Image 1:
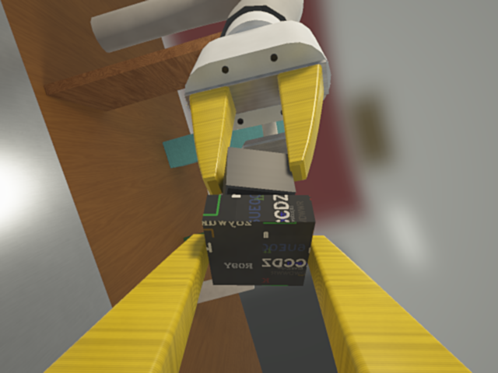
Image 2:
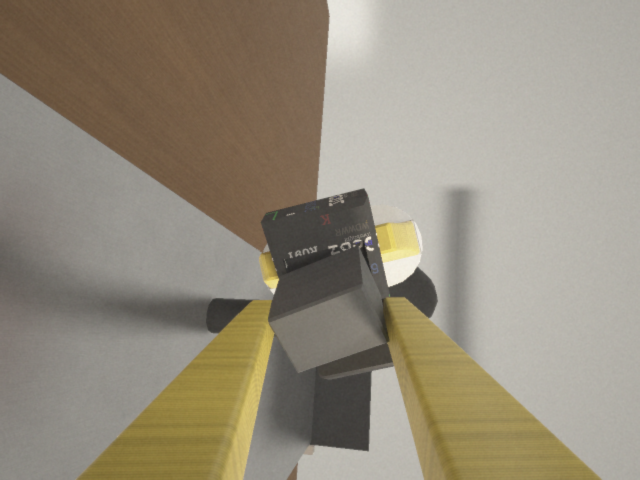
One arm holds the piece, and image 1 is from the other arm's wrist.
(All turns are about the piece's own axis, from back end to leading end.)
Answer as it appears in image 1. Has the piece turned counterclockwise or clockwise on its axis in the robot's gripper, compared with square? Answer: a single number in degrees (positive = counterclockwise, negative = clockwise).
-23
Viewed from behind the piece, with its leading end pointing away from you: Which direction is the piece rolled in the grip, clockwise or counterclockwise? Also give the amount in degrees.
23 degrees counterclockwise
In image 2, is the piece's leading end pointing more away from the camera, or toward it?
Away
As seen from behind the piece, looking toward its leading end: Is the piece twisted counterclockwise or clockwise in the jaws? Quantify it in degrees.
23 degrees counterclockwise
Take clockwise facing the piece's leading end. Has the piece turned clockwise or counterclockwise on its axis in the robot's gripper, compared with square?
Clockwise
